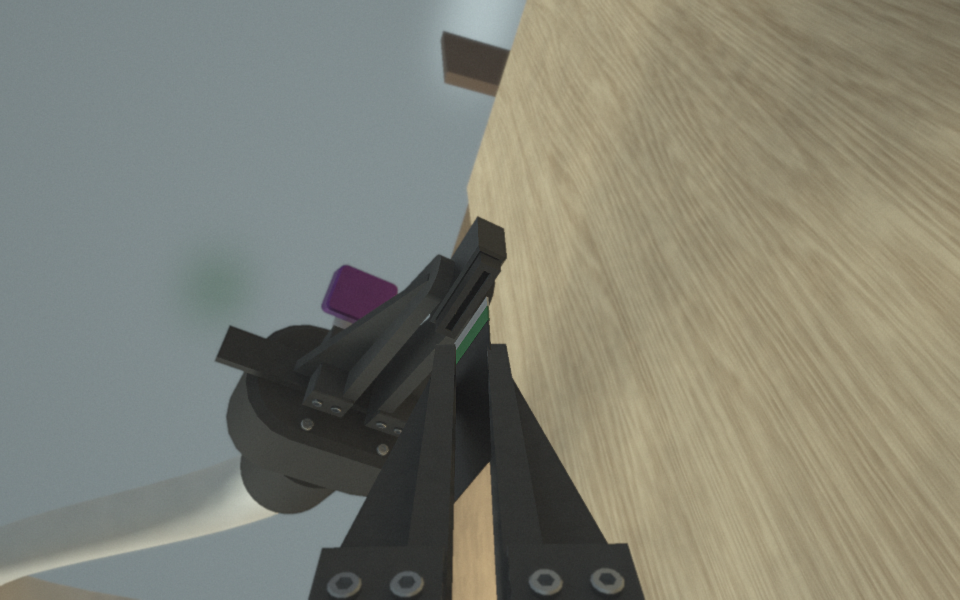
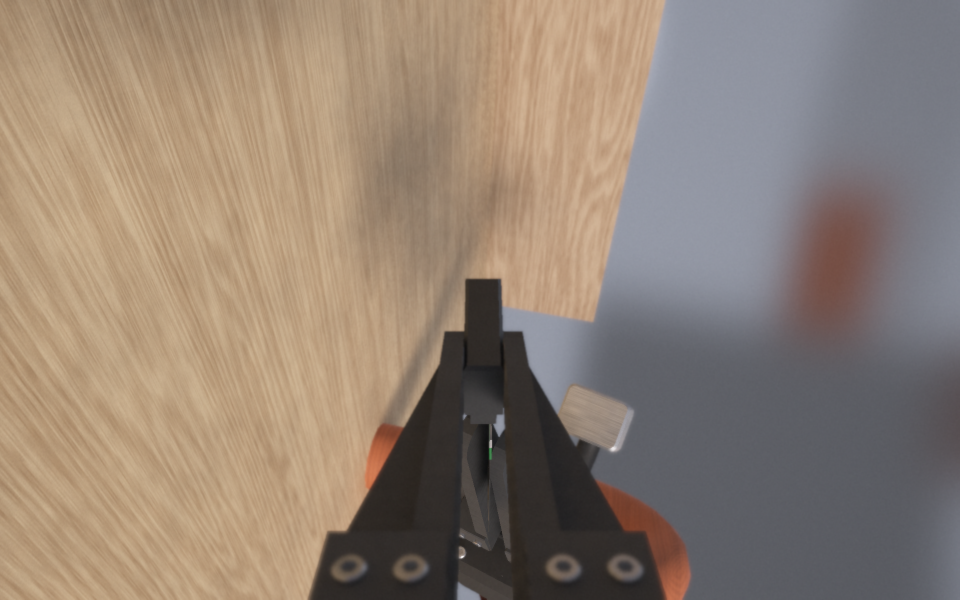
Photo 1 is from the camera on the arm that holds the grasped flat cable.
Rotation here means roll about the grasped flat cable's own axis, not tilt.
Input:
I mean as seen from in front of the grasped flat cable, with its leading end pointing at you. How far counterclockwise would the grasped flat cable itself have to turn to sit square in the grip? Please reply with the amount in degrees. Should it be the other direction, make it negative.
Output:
-29

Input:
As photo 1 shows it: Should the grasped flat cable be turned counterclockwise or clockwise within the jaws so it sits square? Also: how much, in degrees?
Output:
counterclockwise, 29°

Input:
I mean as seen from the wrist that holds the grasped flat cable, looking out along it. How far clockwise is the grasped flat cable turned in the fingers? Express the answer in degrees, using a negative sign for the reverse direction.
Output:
29

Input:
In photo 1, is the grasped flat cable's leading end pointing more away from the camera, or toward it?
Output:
away
